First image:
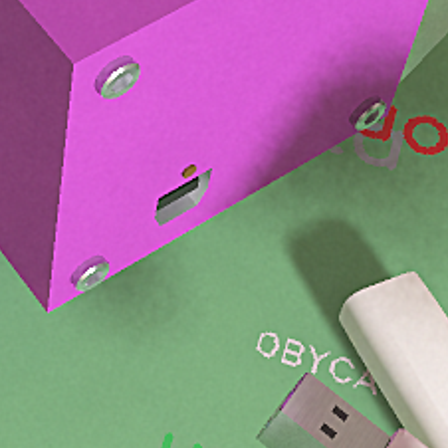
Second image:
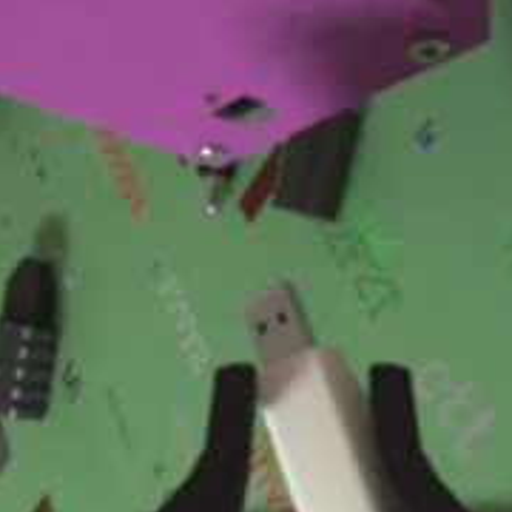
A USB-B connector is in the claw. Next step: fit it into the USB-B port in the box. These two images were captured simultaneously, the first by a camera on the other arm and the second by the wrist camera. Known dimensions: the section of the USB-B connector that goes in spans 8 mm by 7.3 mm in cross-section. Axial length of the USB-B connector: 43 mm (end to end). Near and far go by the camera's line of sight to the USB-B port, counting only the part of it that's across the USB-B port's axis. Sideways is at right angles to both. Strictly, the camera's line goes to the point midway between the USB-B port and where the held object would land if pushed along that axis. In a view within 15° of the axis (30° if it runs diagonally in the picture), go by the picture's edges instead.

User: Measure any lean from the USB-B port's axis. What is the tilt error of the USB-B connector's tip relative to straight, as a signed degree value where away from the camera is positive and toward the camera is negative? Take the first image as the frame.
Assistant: -16.7°

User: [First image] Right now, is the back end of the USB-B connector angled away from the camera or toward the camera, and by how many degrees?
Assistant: Away from the camera, 16.7 degrees

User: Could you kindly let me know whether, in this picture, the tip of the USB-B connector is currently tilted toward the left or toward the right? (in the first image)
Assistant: The tip is tilted toward the left.

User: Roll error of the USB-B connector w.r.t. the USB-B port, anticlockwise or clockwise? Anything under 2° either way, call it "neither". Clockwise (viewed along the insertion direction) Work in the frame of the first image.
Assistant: clockwise

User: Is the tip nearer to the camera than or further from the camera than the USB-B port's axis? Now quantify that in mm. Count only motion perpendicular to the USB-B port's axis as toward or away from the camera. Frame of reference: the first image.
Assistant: further, 6 mm

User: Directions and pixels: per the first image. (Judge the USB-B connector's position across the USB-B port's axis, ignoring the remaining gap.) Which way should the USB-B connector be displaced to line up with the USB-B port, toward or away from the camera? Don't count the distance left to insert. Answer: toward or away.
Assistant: toward

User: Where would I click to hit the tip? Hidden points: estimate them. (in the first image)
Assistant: [279, 407]

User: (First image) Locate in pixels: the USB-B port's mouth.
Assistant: [182, 199]

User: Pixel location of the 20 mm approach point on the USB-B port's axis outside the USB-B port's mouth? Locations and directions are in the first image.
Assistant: [288, 324]

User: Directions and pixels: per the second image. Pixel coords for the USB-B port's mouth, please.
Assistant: [247, 112]

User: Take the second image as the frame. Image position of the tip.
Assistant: [271, 293]

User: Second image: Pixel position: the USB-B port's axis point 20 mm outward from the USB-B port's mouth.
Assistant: [246, 245]

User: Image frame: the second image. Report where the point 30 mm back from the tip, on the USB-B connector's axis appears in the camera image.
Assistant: [336, 473]

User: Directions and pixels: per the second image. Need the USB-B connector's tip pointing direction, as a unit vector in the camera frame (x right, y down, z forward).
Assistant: [-0.34, -0.92, 0.18]

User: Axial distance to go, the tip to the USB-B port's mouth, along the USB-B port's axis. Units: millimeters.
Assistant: 25 mm

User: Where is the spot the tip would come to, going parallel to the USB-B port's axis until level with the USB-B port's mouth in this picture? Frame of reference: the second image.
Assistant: [271, 138]

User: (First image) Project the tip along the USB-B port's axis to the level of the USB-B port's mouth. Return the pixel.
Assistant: [149, 249]
